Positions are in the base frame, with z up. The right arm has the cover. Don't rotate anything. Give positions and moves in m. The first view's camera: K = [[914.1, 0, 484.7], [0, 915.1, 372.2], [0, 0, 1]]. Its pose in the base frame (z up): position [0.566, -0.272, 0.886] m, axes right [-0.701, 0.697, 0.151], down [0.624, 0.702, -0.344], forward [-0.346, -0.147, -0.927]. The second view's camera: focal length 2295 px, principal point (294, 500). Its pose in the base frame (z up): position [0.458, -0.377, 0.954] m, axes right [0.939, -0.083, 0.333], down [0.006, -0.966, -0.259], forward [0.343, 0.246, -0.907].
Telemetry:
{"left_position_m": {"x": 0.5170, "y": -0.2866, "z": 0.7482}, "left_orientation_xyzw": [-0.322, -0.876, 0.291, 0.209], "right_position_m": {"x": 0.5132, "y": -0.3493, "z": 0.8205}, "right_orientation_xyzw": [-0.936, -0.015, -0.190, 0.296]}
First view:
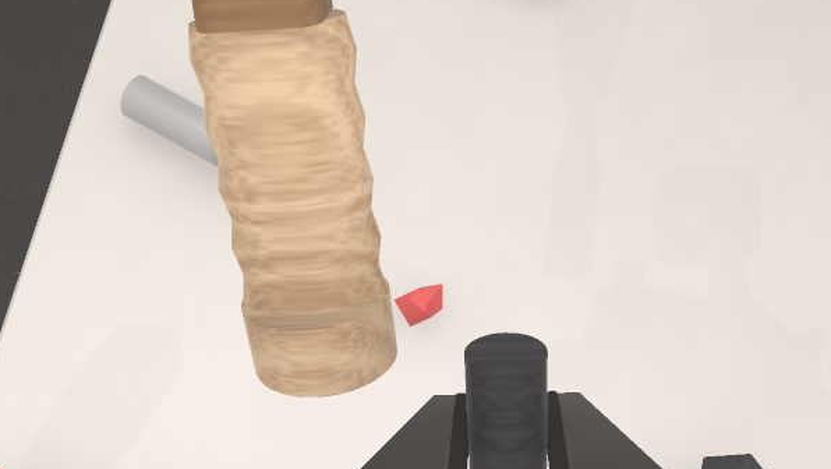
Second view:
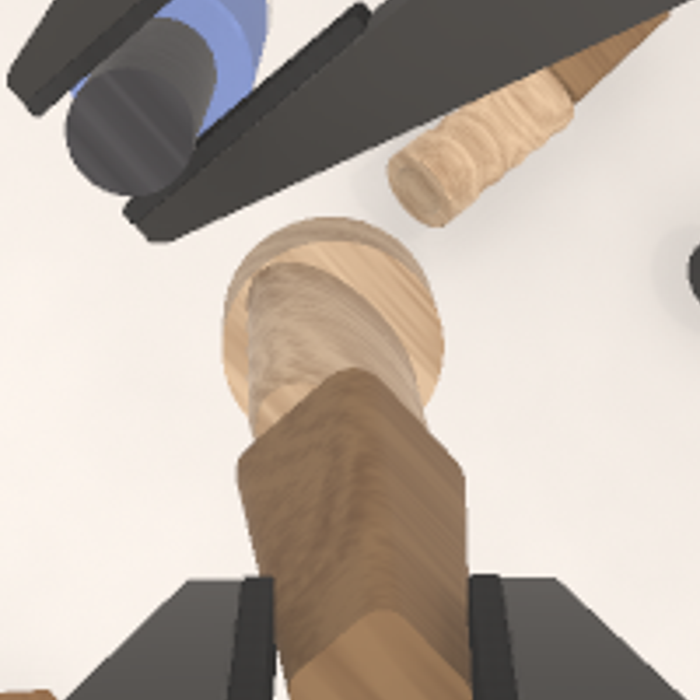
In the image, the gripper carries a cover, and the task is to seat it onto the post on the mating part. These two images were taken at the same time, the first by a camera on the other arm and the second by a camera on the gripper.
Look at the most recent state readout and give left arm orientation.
[-0.322, -0.876, 0.291, 0.209]
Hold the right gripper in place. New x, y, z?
{"x": 0.5132, "y": -0.3493, "z": 0.8205}
